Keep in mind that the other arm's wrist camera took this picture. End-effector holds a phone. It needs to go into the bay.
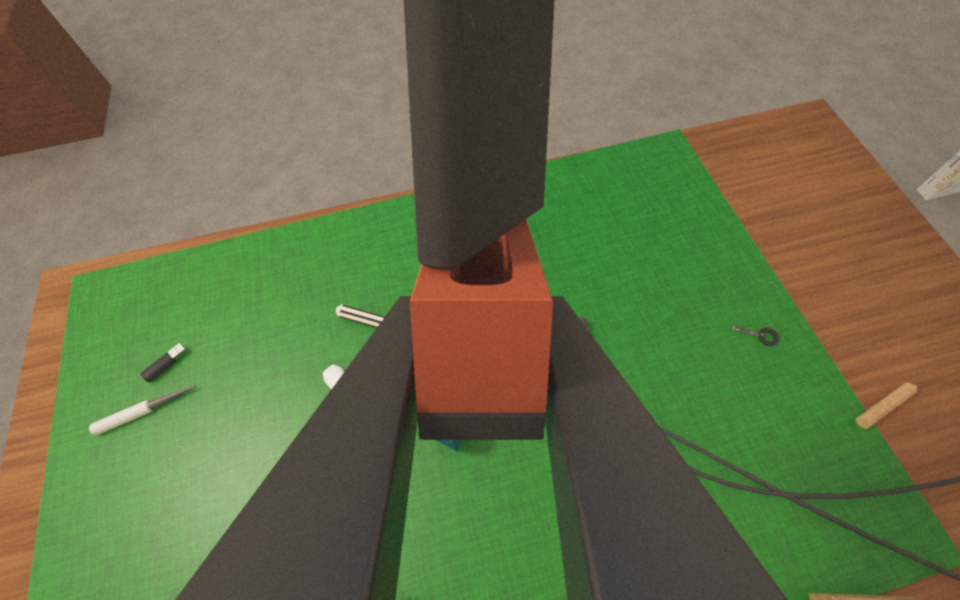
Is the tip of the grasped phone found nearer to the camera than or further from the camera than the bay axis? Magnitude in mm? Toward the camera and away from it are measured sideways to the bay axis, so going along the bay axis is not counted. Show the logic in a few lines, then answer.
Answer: Tip at (491, 230), bay at (481, 236)
Gap along the axis ≈ 1.0 mm
Pushed straight in, it lands at (491, 234)
Its miss has a component of 2.0 px further from the camera
Scale that way ≈ 1.12 px/mm
Offset = 2.0 / 1.12 = 1.8 mm
So: 1.8 mm further
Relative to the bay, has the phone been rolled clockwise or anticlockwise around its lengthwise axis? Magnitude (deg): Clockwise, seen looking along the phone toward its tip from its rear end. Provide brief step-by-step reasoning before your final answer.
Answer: Across its tip, its midline runs from (476, 228) to (507, 232)
Matched to the bay, that would run from (475, 230) to (508, 230)
So it's rolled about 24° clockwise
So: 24° clockwise
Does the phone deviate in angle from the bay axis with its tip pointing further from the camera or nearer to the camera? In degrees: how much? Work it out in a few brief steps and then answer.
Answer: If it were straight, the phone would be seen about 74° from end-on
It's seen about 74° from end-on
Its rear end leans 74 - 74 = 0°
So: 0°
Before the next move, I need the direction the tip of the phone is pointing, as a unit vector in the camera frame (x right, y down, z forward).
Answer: [0.00, 0.91, 0.41]
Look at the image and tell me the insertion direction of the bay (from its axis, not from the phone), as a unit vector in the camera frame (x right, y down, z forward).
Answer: [0.00, 0.91, 0.41]
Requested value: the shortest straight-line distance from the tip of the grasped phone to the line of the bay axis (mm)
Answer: 3.2
